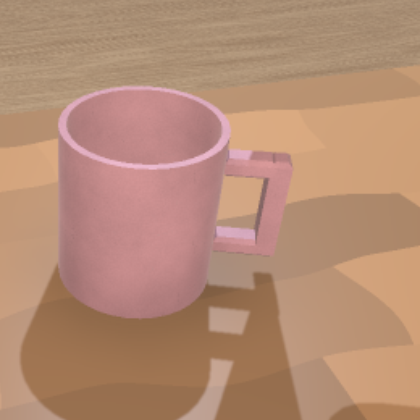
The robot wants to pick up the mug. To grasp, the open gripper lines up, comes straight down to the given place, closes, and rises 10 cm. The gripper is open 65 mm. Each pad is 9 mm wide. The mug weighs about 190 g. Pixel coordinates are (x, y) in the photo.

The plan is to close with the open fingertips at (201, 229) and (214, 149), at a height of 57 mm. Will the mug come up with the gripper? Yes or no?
Yes
